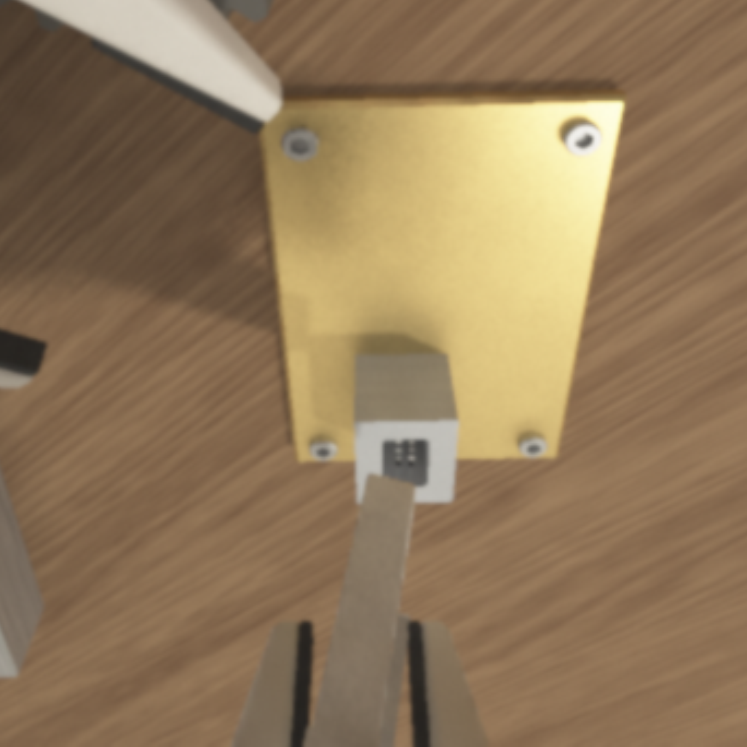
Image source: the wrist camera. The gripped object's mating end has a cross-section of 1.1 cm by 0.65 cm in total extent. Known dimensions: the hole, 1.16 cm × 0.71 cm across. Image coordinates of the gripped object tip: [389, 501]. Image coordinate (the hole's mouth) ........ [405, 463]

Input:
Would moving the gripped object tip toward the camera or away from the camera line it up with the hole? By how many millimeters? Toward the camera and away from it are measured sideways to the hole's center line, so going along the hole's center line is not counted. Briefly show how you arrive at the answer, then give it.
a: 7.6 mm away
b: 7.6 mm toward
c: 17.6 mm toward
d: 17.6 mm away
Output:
Tip at [389, 501], hole at [405, 463]
Gap along the axis ≈ 9.8 mm
Pushed straight in, it lands at [386, 432]
Its miss has a component of 32.3 px toward the camera
Scale that way ≈ 4.26 px/mm
Offset = 32.3 / 4.26 = 7.6 mm
Final answer: a

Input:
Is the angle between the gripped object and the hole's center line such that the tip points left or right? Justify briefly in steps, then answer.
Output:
Tip at [389, 501]
20 mm back along its center line: [353, 698]
If it were straight, that would be at [398, 703]
The difference has a component of 44.4 px left
At about 9.62 px/mm, that's 44.4 / 9.62 = 4.6 mm
Its back end leans asin(4.6 / 20) = 13° that way, so its tip points right
Final answer: right

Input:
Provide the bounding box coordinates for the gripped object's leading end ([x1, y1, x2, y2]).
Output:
[363, 470, 417, 531]

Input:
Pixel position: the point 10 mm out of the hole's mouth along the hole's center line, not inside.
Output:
[410, 535]

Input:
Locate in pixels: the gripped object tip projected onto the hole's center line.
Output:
[410, 533]

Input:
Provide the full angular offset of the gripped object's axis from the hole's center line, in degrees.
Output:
13°
